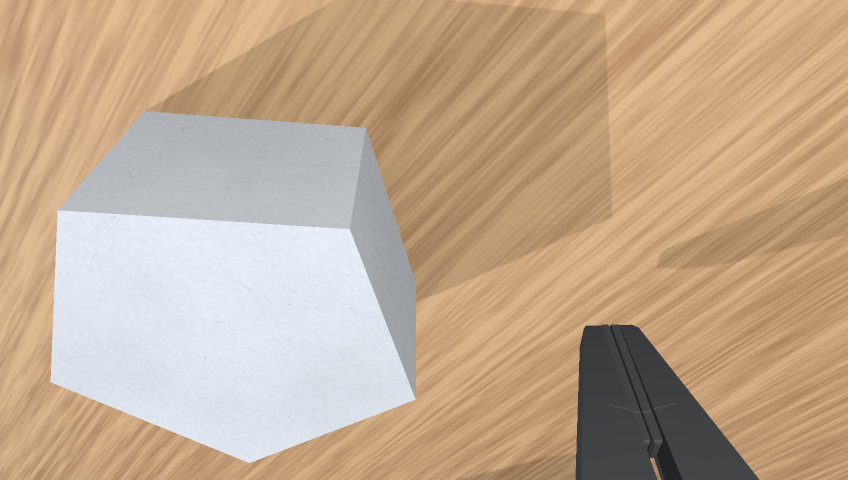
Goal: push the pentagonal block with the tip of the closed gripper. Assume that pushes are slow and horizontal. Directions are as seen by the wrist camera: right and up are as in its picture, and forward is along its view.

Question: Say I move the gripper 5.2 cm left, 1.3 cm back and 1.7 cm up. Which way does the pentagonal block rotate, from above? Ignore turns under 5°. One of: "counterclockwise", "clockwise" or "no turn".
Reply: counterclockwise

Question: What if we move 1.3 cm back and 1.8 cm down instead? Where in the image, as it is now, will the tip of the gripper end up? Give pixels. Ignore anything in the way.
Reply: (633, 458)

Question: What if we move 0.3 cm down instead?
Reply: (607, 347)

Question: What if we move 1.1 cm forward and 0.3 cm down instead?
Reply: (588, 339)
